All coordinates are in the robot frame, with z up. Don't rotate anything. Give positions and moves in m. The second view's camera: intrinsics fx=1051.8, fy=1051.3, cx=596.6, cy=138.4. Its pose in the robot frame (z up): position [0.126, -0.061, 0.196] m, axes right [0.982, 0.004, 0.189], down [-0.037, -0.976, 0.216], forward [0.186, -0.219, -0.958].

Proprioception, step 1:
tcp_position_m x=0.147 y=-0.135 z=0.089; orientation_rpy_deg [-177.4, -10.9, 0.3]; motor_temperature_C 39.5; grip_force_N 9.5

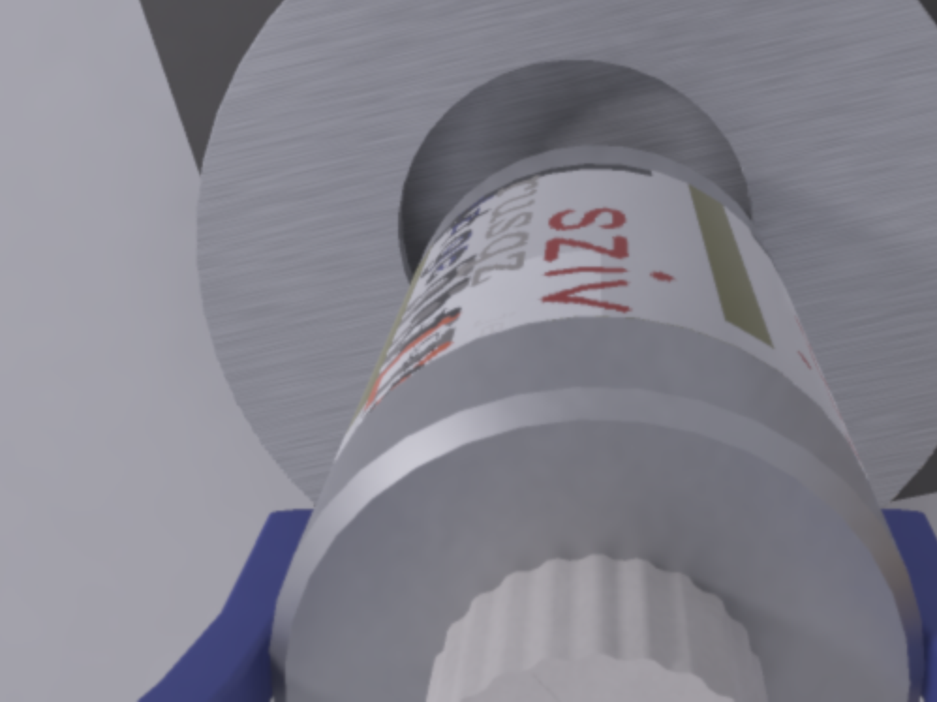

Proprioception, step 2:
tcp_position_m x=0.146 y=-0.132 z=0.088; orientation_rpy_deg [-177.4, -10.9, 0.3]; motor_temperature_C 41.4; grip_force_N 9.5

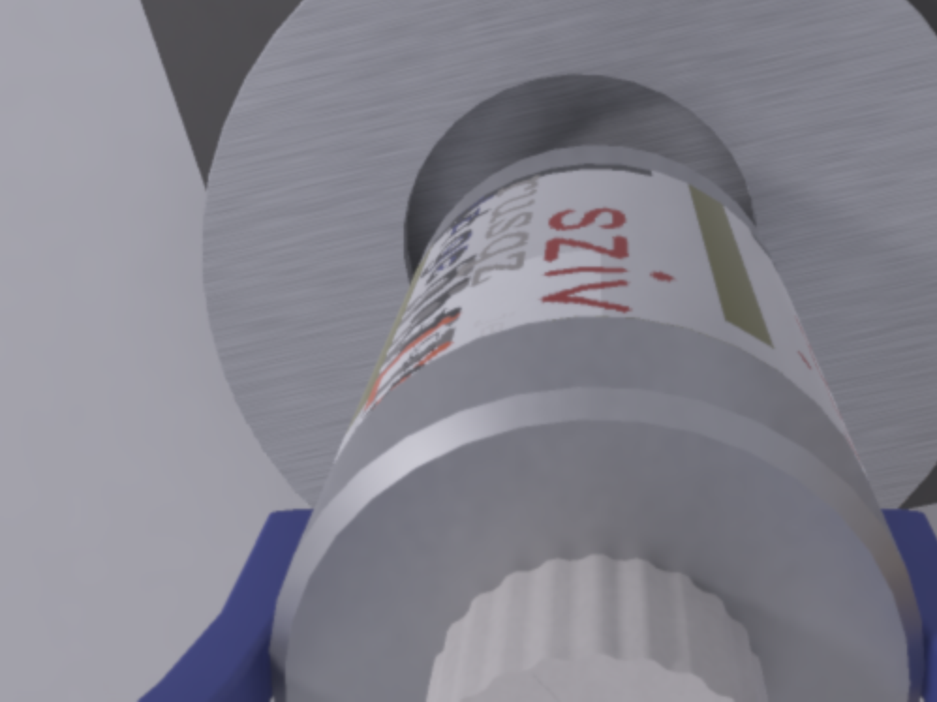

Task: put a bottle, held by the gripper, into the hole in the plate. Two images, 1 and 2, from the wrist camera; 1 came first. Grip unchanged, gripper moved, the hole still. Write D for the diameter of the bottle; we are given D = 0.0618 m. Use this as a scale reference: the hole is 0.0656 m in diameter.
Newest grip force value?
9.5 N
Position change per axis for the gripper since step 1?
x=-0.001 y=0.003 z=-0.001
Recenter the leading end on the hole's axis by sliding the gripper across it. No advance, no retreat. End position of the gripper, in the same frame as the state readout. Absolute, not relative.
x=0.143 y=-0.127 z=0.088
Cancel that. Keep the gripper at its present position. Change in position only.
x=0.000 y=0.000 z=0.000
